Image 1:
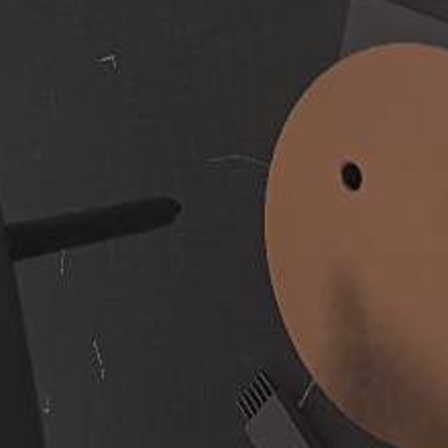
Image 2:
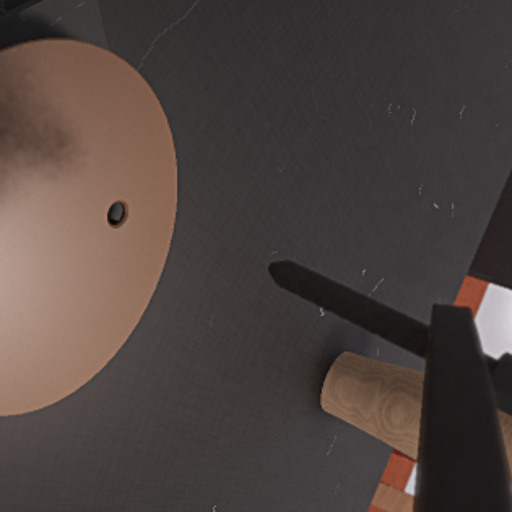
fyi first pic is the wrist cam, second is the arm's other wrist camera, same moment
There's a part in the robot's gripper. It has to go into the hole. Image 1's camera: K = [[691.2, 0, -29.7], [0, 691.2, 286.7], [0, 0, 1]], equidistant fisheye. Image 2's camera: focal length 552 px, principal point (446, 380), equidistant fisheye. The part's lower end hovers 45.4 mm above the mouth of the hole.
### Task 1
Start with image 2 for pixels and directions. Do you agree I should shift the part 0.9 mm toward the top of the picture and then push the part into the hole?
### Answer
No. Swing the part's back end 6° toward the top of the picture, pivoting on its tip. Then make that move, and push it straight in.
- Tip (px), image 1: (177, 208)
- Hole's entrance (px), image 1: (349, 177)
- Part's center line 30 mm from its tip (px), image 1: (16, 241)
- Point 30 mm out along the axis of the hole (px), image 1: (243, 197)
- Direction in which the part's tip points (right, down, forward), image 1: [0.89, -0.21, 0.41]
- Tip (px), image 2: (271, 266)
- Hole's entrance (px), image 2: (117, 214)
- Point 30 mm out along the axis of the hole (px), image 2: (211, 242)
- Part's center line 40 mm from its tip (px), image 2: (461, 359)
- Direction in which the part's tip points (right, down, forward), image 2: [-0.88, -0.44, 0.19]
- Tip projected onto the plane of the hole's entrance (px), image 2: (117, 218)
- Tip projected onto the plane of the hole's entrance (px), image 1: (352, 175)
